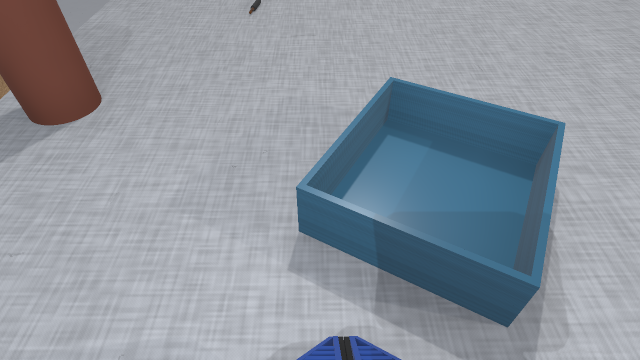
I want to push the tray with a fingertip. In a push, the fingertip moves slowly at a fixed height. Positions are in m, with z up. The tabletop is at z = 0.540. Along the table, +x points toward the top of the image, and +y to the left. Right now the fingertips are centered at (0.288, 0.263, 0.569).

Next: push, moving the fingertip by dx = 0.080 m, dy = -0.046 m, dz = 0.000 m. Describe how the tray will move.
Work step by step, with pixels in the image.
The push goes from (343, 357) to (419, 207).
In the image, it goes mostly up.
The center of mass is at (434, 182). Projected to the push's height, it's at (439, 164).
The push's line passes through the center of mass.
Pushing up, through the center of mass, slides it with almost no turn.
Answer: It slides along with almost no turn.
